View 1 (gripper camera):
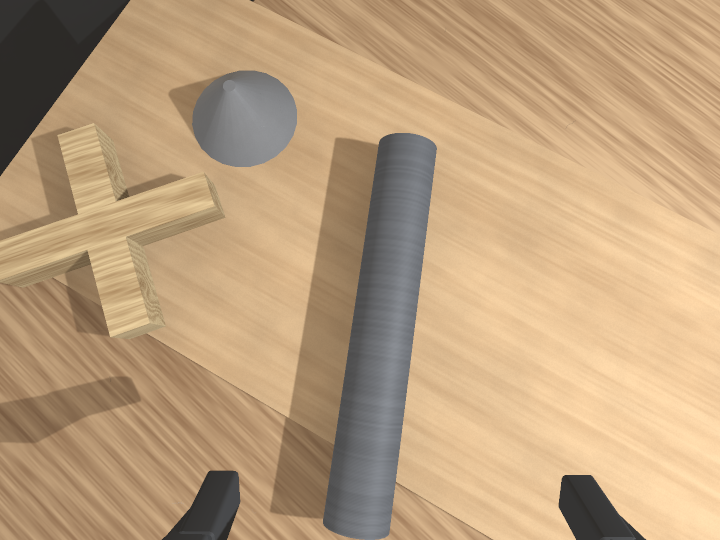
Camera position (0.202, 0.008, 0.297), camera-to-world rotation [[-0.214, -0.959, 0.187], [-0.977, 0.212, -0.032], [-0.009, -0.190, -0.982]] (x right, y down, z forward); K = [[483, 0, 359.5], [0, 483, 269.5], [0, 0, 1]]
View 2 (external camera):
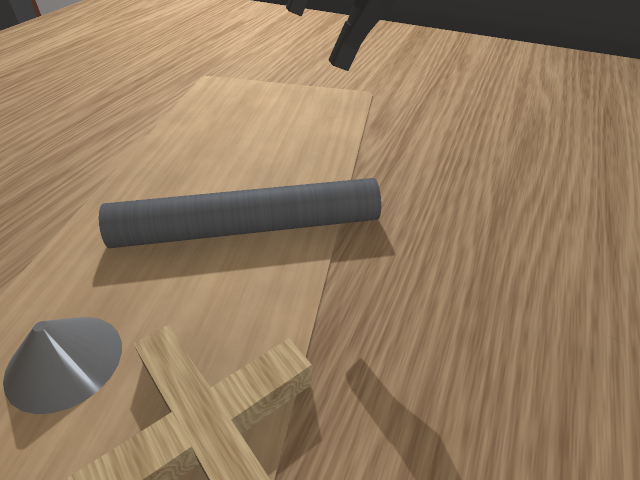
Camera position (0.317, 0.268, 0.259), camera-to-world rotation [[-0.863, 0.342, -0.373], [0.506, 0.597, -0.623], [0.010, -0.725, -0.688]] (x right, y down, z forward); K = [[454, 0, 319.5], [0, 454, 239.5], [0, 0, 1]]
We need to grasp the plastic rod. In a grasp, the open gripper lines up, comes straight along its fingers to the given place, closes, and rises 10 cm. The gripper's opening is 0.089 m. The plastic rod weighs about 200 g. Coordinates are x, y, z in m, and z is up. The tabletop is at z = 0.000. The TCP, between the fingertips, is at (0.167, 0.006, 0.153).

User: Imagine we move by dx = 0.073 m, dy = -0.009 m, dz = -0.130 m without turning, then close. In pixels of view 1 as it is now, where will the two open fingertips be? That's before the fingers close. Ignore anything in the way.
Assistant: (290, 292) and (446, 294)

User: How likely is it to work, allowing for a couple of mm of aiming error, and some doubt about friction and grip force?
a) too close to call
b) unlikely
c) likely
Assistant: c

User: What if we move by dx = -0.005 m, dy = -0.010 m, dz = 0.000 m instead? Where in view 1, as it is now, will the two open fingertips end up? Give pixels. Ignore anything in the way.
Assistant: (277, 498) and (598, 502)

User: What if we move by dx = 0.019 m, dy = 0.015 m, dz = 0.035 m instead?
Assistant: (116, 449) and (533, 454)
